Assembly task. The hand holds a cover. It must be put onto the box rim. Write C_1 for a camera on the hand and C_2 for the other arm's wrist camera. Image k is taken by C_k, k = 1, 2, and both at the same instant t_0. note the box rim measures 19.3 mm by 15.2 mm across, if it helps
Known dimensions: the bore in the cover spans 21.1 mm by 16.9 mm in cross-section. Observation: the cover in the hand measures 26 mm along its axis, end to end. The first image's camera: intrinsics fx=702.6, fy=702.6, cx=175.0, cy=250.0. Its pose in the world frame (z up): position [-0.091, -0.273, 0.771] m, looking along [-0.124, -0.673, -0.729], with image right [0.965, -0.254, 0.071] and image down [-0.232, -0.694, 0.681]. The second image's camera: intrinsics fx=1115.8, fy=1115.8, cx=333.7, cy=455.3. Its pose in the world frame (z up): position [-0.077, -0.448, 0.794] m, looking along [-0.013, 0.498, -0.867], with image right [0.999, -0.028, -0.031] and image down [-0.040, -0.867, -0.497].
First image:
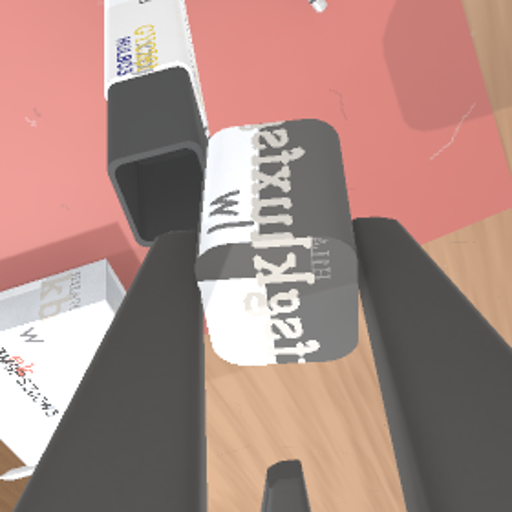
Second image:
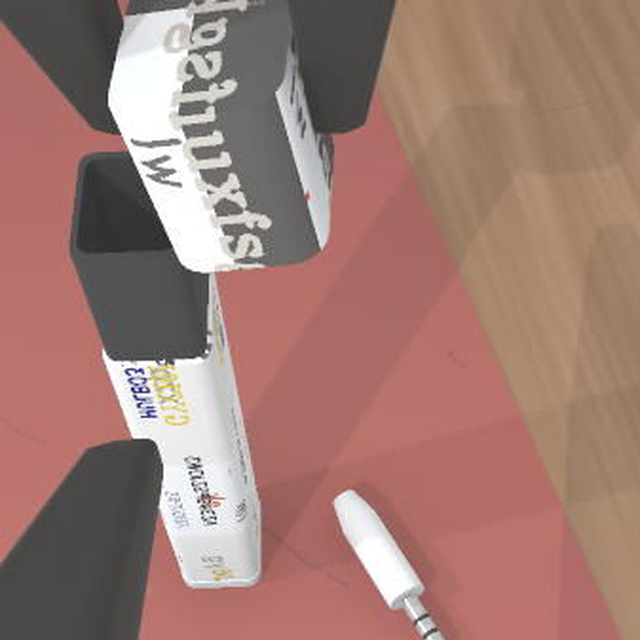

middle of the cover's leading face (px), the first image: [275, 186]
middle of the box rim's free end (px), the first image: [167, 197]
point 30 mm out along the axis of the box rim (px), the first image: [181, 341]
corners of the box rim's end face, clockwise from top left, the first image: [103, 162], [198, 137], [225, 229], [139, 249]
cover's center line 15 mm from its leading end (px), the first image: [277, 251]
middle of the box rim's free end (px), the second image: [129, 203]
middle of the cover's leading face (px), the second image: [257, 198]
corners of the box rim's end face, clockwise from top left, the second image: [79, 153], [188, 148], [183, 256], [67, 261]
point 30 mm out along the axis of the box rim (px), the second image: [78, 16]
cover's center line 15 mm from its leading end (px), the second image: [227, 111]
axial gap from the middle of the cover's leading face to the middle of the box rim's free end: 1.7 mm
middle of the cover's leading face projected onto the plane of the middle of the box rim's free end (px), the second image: [258, 207]
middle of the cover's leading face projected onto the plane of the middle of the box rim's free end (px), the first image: [274, 179]

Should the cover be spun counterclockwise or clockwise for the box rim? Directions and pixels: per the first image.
Counterclockwise

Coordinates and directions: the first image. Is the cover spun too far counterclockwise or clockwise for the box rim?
Clockwise

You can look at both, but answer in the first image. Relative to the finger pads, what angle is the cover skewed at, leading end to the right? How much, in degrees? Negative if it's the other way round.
4

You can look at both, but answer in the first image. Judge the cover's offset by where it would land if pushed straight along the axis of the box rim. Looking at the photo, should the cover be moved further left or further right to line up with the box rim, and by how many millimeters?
Further left, 17.4 mm

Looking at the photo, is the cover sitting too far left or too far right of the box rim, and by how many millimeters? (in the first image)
Too far right, 17.4 mm

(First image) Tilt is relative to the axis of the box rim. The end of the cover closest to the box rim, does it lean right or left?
It leans right.

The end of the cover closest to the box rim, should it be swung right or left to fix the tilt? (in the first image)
It should be swung left.

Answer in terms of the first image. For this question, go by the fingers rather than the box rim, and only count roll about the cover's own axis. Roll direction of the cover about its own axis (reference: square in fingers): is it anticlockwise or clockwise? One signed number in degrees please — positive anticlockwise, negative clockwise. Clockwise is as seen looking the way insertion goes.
4
